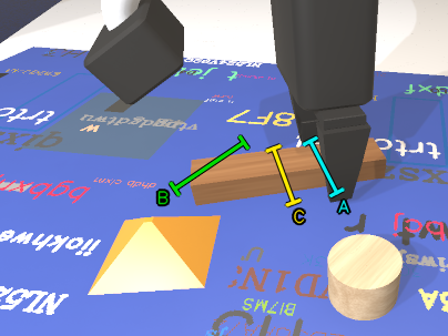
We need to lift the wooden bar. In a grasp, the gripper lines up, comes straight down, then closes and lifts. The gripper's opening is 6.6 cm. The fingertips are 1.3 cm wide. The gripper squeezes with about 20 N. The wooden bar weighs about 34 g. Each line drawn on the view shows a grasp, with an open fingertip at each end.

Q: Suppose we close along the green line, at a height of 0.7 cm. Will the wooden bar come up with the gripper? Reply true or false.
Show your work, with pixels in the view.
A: Open fingertips: (174, 188) and (243, 142)
Way in: clear.
The fingers overlap it by 0.8 cm from their tips.
They meet a corner or a slope.
That's too steep for friction to hold.
Answer: false
